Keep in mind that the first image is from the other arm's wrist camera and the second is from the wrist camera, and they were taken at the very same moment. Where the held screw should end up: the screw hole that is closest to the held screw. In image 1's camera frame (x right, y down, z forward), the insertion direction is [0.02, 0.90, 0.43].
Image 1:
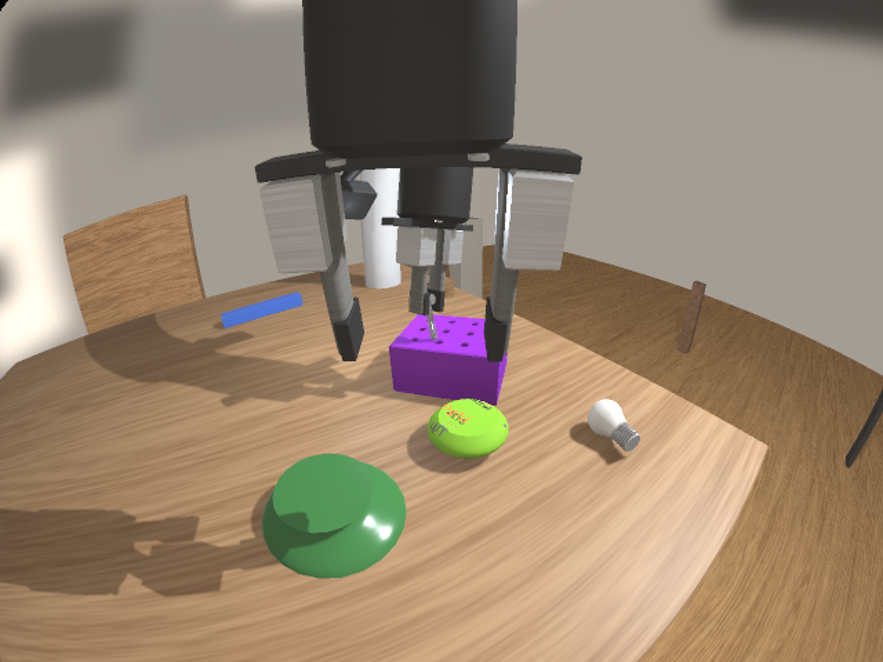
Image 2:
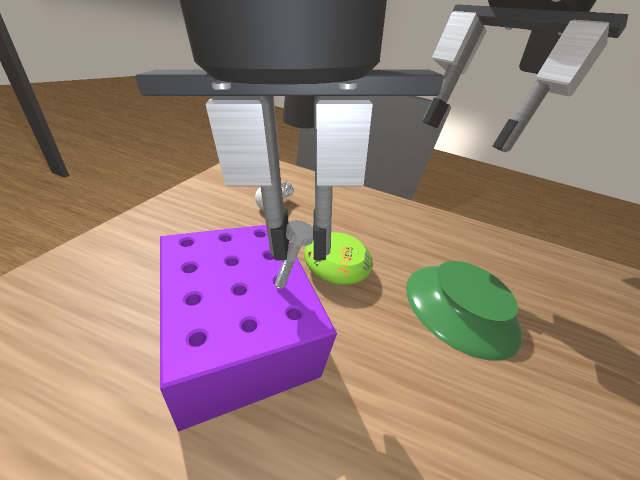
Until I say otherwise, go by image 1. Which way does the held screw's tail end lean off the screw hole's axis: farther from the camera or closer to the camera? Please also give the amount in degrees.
7 degrees closer
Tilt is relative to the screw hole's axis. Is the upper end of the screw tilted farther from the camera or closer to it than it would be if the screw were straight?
closer
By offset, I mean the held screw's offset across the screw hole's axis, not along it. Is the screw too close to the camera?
No.
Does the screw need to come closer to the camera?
Yes.
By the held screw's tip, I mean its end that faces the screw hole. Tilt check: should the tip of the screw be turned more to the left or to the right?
left
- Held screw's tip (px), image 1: (434, 338)
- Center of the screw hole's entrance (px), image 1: (438, 341)
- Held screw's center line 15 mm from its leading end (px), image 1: (431, 324)
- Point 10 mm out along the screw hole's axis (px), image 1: (437, 331)
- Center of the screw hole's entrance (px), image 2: (280, 280)
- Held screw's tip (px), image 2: (279, 284)
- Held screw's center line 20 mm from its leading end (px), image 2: (289, 260)
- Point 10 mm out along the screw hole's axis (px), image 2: (282, 268)
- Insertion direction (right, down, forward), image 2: [-0.17, 0.78, 0.60]
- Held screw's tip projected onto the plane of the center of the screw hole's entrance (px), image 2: (279, 287)
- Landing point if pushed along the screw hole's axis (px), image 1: (434, 340)
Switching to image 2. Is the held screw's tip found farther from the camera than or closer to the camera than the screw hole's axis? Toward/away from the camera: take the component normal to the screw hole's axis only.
Closer
